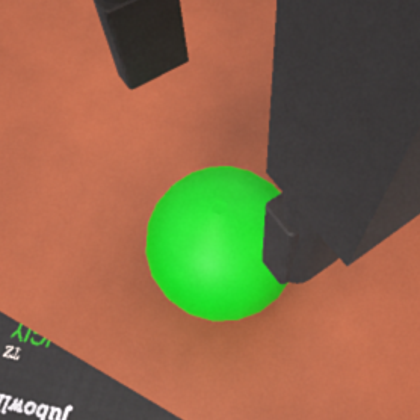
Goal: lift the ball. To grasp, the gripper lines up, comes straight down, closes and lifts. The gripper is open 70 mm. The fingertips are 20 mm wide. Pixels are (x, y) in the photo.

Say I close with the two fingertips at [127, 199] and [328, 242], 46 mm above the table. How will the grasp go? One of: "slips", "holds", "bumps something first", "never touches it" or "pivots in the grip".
slips
